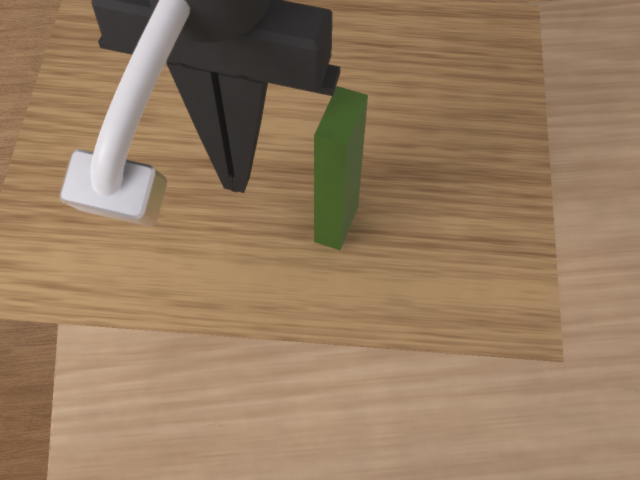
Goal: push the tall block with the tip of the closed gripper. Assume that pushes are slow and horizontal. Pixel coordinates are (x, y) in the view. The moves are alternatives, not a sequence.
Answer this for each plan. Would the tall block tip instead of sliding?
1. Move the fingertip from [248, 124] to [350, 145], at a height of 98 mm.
Yes.
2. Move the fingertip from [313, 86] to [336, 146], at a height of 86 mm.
Yes.
